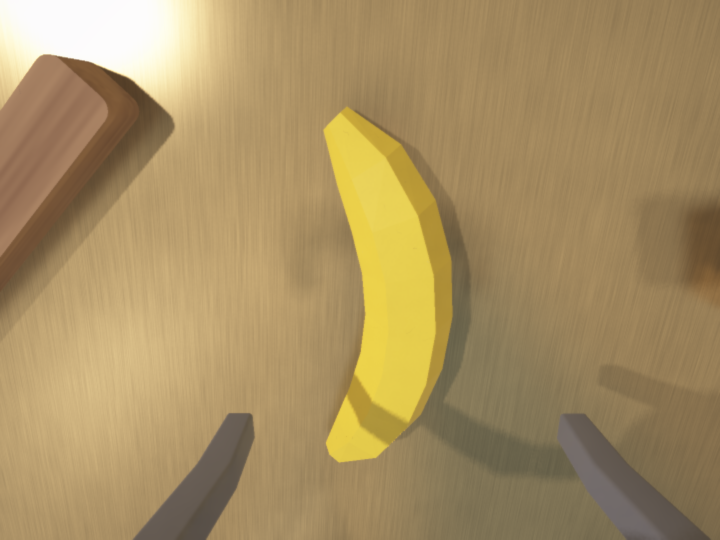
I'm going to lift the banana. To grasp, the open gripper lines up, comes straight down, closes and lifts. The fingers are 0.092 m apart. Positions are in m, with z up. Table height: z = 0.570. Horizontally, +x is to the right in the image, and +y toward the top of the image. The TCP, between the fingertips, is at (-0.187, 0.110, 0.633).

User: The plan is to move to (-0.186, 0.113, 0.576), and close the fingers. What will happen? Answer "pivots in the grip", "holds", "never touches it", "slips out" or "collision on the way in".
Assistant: holds

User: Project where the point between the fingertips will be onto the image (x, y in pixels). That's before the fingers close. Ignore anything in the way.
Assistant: (397, 333)

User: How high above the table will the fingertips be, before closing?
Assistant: 0.006 m

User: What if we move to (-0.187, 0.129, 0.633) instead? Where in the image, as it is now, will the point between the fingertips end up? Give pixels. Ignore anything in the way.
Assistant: (406, 370)

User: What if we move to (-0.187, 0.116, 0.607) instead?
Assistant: (400, 363)
